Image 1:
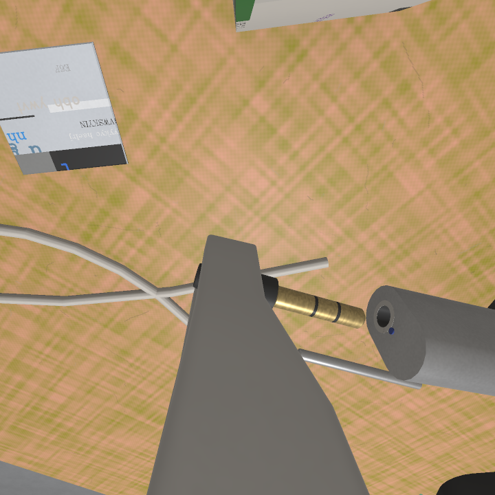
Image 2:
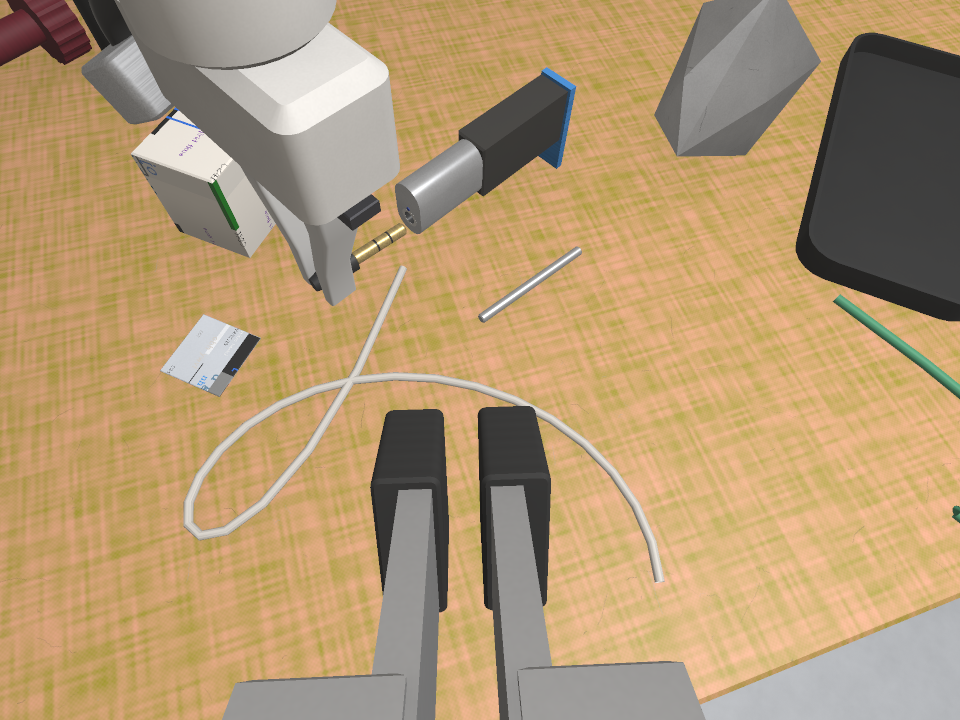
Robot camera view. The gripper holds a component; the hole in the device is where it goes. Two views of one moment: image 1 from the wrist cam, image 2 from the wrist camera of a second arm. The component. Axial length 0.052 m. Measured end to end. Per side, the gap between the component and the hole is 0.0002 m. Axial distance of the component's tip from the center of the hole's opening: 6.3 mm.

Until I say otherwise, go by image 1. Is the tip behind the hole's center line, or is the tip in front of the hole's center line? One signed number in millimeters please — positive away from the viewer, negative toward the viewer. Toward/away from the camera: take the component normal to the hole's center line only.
+1.8

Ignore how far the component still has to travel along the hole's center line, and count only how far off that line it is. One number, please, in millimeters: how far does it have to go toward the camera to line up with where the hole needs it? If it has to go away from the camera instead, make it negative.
+1.8 mm

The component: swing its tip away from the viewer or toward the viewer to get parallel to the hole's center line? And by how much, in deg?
toward, 2°

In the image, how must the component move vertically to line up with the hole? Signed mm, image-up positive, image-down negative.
+2.2 mm

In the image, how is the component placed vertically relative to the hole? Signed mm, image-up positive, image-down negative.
-2.2 mm

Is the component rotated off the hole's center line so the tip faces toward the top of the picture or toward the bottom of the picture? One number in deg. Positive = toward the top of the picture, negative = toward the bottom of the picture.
-3

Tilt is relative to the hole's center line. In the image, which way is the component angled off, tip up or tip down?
Tip down
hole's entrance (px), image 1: (383, 316)
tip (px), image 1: (360, 318)
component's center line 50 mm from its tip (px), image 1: (205, 277)
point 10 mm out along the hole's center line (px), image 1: (354, 310)
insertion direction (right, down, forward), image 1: [0.96, 0.22, 0.16]
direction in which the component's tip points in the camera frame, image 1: [0.94, 0.28, 0.20]
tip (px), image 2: (403, 227)
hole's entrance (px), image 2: (409, 217)
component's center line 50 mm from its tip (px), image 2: (317, 282)
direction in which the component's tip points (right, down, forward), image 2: [0.75, -0.57, 0.33]
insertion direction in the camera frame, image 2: [0.70, -0.62, 0.35]
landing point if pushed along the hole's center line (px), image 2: (413, 221)
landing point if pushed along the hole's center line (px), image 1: (378, 322)

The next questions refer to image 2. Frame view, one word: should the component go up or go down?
up

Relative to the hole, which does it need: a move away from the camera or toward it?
away

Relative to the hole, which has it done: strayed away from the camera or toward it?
toward
